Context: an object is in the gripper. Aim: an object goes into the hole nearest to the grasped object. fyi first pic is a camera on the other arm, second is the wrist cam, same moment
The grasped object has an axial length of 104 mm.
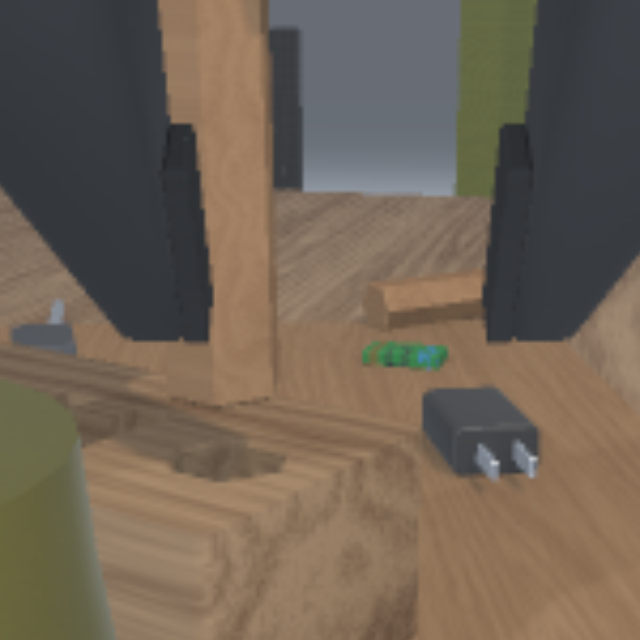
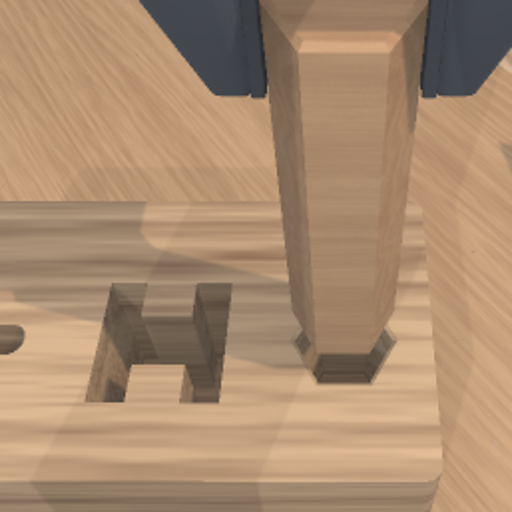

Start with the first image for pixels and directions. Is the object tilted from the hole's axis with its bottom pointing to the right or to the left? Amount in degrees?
right, 1°
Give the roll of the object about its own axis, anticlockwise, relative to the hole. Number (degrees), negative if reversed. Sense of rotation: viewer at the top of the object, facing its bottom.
0
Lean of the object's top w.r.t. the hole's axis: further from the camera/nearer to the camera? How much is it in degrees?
nearer, 2°
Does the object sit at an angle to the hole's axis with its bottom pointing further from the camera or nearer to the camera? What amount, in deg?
further, 2°
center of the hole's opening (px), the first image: (227, 459)
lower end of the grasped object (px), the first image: (224, 391)
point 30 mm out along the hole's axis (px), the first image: (225, 323)
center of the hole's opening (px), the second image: (344, 339)
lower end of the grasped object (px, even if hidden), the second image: (343, 313)
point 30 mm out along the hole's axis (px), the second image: (343, 281)
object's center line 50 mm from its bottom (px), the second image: (343, 201)
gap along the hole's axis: 15.2 mm
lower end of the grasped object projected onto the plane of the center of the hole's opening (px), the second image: (343, 340)
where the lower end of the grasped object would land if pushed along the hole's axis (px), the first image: (226, 459)
